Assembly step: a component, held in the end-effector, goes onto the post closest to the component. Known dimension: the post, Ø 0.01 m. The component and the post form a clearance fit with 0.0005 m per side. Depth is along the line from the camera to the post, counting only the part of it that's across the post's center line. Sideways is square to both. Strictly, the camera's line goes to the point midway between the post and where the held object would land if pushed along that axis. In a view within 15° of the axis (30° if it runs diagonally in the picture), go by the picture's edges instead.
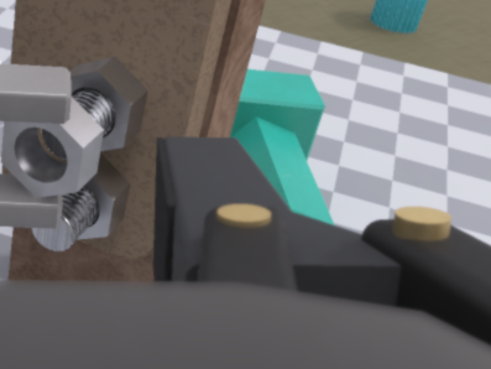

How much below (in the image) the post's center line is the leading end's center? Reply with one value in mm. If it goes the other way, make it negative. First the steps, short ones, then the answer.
Leading end at (62, 136), post at (63, 137)
Gap along the axis ≈ 0.1 mm
Pushed straight on, it lands at (63, 136)
Its miss has a component of 0.6 px up in the image
Scale that way ≈ 5.4 px/mm
Offset = 0.6 / 5.4 = 0.1 mm
So: -0.1
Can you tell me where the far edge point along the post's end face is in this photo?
(48, 149)
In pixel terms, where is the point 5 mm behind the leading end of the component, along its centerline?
(49, 147)
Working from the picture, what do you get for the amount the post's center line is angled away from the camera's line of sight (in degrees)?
38°
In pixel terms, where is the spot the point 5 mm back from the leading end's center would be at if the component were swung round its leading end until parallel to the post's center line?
(49, 147)
